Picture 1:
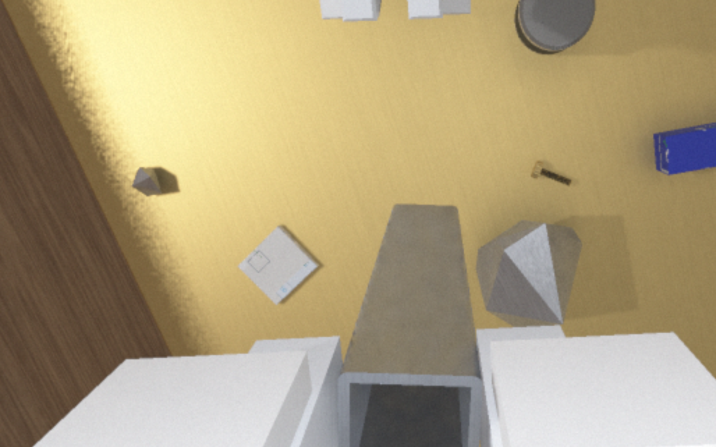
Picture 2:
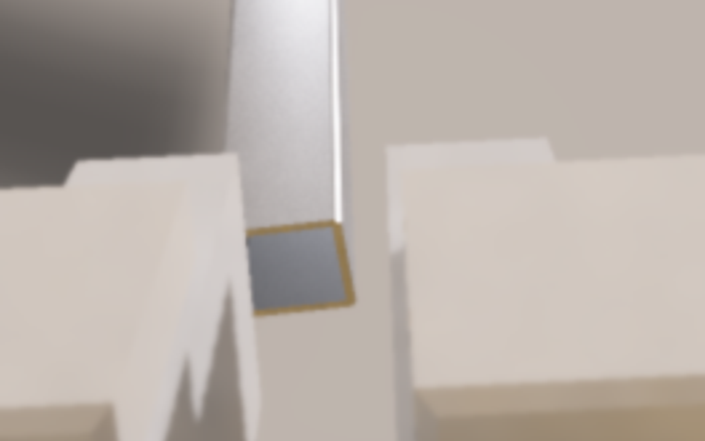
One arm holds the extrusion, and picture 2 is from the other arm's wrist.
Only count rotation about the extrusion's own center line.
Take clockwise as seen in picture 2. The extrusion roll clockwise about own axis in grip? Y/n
no
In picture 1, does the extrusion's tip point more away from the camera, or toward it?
away
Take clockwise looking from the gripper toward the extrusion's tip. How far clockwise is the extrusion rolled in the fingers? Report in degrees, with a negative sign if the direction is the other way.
5
